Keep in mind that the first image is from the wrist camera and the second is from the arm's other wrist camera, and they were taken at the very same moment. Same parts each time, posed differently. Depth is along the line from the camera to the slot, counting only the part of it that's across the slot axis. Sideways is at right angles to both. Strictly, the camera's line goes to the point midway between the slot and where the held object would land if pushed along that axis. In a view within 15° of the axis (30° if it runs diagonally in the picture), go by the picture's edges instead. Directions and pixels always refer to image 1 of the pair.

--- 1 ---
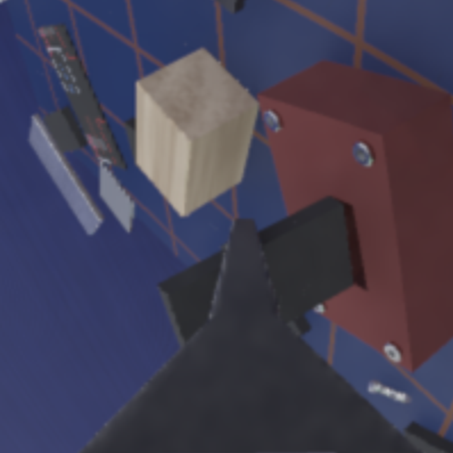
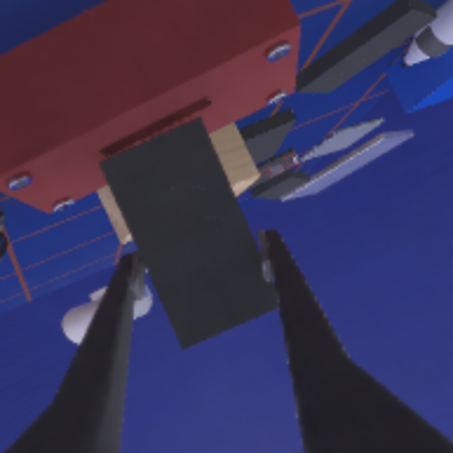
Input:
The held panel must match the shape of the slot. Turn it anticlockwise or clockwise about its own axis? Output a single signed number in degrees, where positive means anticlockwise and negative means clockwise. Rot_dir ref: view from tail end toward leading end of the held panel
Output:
2
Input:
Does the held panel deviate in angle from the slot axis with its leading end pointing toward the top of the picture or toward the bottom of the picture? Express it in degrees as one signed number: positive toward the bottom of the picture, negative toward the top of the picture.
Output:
6
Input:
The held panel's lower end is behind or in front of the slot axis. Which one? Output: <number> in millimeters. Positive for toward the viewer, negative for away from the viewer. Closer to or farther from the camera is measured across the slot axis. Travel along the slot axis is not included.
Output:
1.7
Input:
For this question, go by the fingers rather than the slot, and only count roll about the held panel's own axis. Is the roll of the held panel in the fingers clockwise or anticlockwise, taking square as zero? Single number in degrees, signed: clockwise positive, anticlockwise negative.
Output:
4
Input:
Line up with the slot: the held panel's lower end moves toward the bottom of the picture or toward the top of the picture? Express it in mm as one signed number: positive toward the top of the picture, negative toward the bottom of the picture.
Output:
-1.9
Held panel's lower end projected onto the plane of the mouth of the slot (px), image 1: [348, 237]
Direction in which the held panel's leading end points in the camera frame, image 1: [0.84, -0.48, 0.27]

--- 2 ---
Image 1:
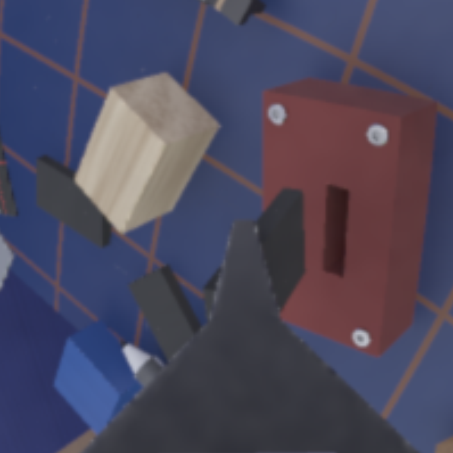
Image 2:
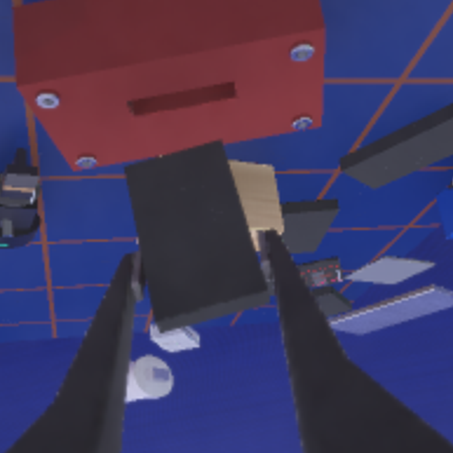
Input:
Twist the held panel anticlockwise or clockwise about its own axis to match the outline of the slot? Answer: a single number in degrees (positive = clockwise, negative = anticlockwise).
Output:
0
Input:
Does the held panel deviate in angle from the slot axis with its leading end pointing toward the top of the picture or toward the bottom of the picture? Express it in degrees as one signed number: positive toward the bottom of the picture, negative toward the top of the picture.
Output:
-15
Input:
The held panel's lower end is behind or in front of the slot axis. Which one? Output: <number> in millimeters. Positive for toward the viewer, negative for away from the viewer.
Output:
-0.1
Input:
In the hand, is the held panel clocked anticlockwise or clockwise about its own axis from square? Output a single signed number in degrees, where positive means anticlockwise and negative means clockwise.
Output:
1
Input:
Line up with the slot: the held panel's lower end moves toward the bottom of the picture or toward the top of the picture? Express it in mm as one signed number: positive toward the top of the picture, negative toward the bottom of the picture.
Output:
-5.8
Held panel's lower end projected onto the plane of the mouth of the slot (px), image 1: [323, 214]
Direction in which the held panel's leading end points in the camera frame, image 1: [0.38, -0.61, 0.69]

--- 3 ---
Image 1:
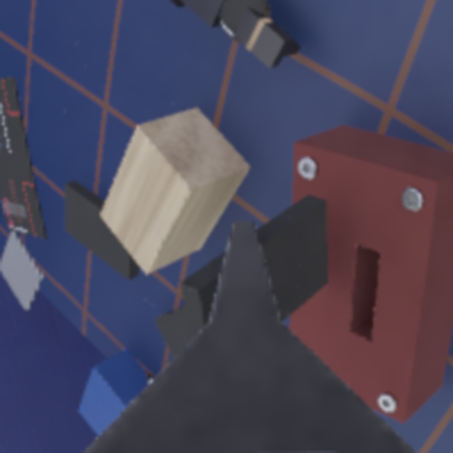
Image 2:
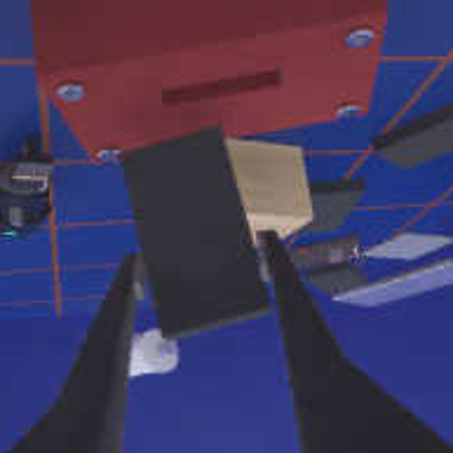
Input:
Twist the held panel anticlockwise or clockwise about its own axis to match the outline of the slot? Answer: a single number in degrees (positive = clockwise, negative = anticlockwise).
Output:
0
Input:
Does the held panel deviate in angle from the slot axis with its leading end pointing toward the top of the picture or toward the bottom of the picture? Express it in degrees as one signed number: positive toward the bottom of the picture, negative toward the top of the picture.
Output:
-6
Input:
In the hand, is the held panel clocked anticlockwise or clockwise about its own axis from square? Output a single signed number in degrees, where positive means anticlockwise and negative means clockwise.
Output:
0
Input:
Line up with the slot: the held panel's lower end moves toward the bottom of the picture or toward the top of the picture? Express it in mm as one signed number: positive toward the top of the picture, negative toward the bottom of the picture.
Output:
-18.0
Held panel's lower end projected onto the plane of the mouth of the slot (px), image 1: [330, 233]
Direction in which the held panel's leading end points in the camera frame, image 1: [0.62, -0.53, 0.58]

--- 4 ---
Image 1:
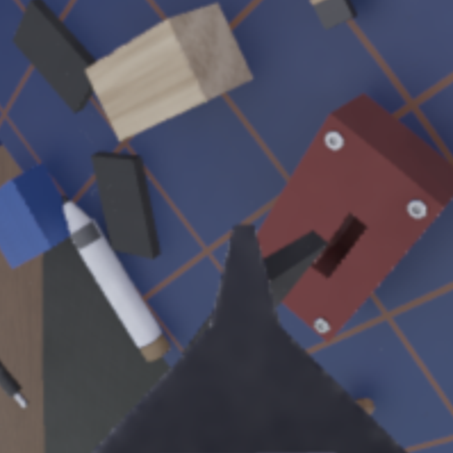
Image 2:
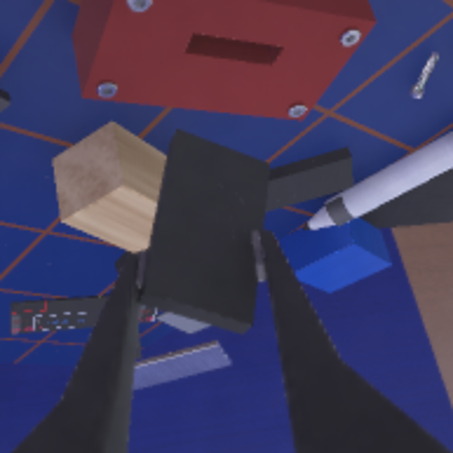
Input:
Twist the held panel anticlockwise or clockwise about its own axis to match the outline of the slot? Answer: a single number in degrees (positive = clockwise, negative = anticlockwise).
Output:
0
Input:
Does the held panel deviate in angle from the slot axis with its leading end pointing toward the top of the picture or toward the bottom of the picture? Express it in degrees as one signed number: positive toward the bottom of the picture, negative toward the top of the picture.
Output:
3
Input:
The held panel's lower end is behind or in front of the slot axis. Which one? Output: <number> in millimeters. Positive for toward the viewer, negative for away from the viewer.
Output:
10.0
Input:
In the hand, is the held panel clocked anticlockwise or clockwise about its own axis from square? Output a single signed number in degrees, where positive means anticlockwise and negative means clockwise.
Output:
-31
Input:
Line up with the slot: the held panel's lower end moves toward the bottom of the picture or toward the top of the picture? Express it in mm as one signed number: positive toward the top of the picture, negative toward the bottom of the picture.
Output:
-3.8
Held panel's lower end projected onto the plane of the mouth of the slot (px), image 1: [348, 220]
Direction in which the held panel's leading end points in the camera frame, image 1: [0.38, -0.32, 0.87]
